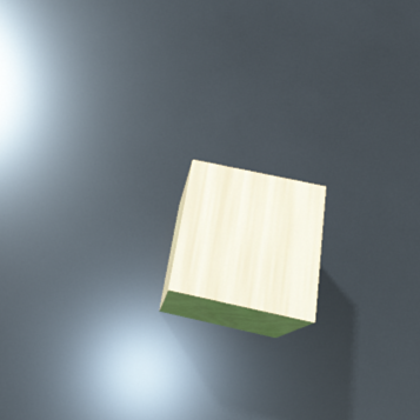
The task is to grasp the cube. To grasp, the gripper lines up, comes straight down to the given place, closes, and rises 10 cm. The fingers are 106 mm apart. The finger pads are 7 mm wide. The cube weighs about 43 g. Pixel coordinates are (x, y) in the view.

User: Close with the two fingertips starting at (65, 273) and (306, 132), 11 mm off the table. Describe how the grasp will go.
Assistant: It slips out as the fingers close.
